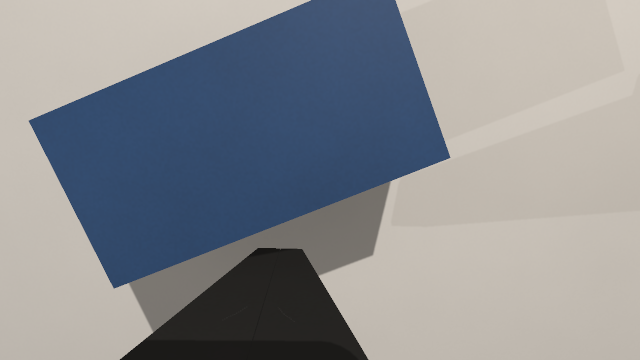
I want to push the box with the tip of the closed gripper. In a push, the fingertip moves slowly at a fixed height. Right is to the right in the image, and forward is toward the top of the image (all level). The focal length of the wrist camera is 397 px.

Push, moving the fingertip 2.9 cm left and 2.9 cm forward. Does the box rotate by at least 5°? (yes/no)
yes

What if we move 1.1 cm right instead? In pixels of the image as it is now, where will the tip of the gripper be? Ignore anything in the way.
(322, 272)

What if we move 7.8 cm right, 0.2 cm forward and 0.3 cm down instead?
(574, 262)
